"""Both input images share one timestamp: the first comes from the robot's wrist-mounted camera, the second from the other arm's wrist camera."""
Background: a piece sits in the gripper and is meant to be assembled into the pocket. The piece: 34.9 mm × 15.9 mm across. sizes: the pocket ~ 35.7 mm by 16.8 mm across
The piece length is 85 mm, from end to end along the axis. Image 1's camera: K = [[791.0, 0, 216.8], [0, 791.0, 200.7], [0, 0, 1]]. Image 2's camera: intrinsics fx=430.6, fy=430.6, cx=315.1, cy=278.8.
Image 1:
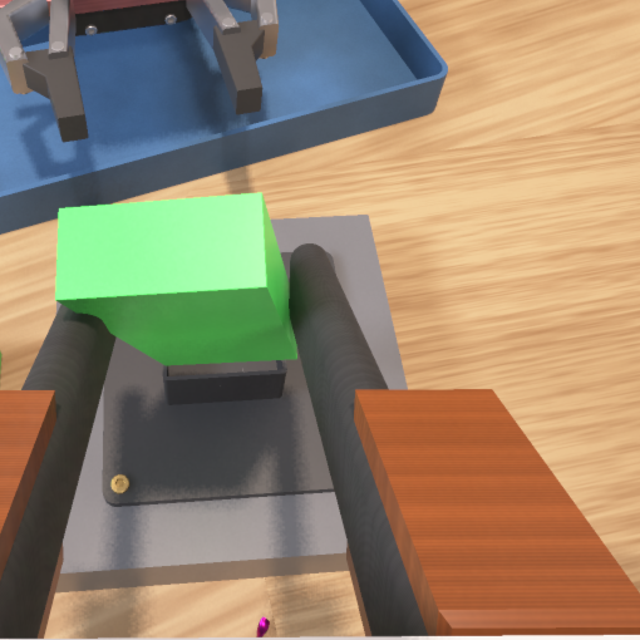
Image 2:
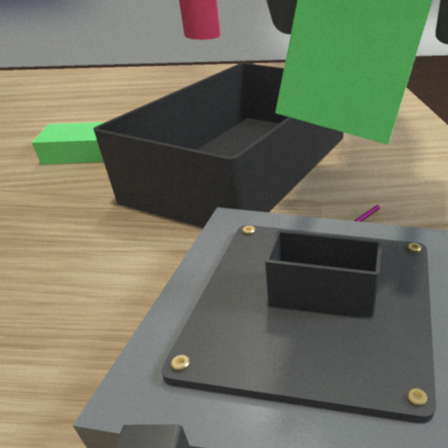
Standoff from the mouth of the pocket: 38 mm
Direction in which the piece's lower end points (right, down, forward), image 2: [-0.24, 0.88, 0.41]
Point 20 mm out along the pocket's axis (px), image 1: (224, 317)

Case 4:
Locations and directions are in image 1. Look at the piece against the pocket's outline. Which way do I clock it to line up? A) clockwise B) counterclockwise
B

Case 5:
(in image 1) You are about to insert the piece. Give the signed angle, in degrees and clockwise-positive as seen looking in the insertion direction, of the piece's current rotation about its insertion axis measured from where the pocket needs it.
+3.6°
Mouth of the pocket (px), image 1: (223, 348)
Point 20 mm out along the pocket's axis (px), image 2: (326, 199)
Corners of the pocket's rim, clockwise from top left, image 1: (165, 327), (276, 321), (283, 369), (167, 376)
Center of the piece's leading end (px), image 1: (229, 332)
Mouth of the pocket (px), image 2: (325, 250)
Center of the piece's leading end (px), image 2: (335, 127)

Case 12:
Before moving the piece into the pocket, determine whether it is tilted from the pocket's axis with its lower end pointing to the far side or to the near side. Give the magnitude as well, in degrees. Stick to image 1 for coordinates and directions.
Far side, 18.1°

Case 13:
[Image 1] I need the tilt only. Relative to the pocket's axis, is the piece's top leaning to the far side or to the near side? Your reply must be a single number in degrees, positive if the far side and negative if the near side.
-18.1
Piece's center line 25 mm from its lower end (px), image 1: (215, 314)

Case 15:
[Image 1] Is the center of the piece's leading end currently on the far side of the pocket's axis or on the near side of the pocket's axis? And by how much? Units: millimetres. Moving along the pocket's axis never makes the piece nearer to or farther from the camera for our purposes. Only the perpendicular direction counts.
Near side, 14 mm

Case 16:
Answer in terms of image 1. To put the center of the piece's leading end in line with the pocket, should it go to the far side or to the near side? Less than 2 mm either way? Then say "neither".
Far side
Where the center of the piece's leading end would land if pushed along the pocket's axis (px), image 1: (226, 389)

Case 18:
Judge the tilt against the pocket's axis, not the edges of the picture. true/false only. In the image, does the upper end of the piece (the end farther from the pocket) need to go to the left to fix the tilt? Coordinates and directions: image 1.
false
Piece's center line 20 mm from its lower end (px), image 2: (352, 57)
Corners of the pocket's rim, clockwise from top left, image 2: (279, 232), (378, 242), (375, 271), (268, 259)

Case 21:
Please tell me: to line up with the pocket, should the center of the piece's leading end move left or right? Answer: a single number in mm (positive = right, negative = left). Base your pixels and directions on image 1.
-2

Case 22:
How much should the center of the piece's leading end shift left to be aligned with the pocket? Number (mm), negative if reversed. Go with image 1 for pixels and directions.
2
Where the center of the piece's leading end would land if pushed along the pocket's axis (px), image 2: (330, 229)
